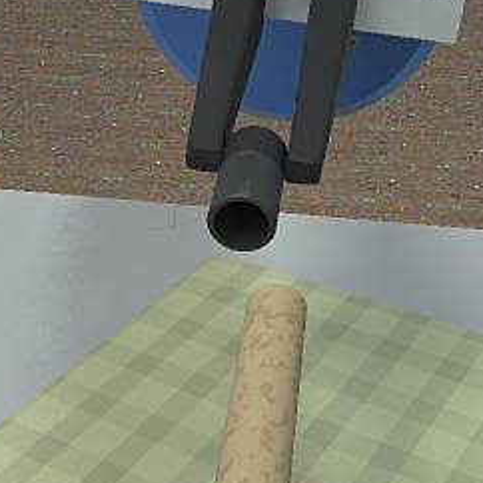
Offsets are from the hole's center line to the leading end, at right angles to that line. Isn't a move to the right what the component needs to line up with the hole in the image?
No
